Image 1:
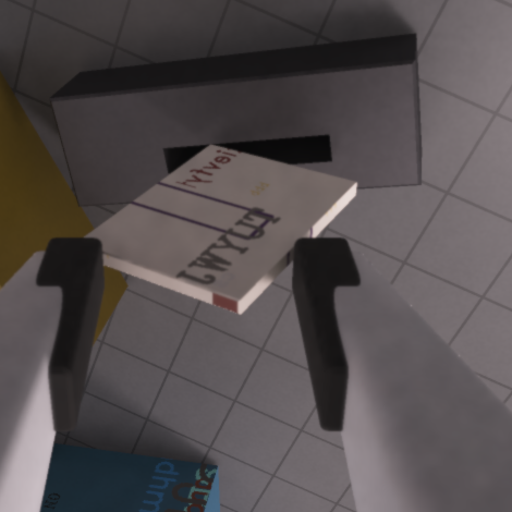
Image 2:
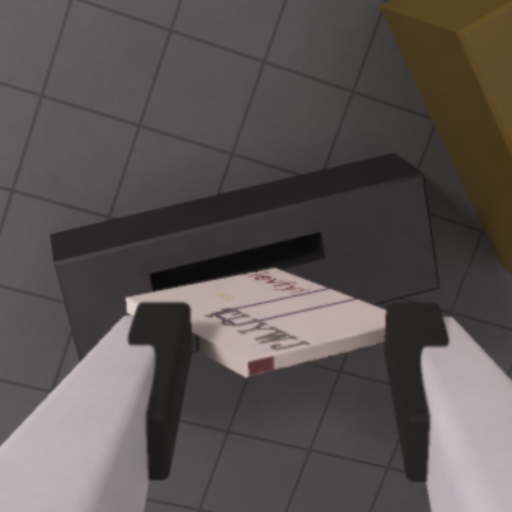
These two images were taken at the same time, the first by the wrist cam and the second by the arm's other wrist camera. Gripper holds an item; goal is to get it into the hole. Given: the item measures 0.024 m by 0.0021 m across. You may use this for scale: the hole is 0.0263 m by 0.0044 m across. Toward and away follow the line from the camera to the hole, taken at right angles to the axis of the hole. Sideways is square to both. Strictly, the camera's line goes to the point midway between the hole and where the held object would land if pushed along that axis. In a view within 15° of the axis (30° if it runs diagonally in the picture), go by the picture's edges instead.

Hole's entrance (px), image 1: (245, 154)
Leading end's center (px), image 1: (280, 168)
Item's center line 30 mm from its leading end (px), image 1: (163, 269)
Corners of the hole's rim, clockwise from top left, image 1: (162, 148), (329, 134), (332, 161), (168, 173)
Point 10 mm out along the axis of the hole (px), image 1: (233, 181)
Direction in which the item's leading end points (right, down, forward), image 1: [0.55, -0.50, 0.67]
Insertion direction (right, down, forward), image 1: [0.23, -0.51, 0.83]
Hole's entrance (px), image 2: (238, 265)
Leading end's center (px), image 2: (203, 289)
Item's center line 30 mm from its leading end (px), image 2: (323, 343)
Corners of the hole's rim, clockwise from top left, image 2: (148, 273), (320, 231), (325, 258), (155, 300)
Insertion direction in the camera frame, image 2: [-0.23, -0.29, 0.93]
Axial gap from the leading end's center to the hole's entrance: 6.0 mm
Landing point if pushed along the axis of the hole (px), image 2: (196, 275)
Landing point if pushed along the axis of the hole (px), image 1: (286, 152)
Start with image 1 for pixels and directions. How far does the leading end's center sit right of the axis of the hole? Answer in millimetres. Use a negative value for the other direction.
5.7
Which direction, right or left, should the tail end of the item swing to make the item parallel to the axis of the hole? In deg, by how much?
Right, 17.1 degrees
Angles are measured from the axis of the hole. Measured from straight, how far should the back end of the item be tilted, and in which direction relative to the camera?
10.8°, toward the camera
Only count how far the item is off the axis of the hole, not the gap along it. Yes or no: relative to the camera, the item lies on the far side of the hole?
No
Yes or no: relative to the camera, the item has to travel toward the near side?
No
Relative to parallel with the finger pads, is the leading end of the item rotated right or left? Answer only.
Right
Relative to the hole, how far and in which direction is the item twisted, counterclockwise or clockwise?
It's twisted 10.0° clockwise.
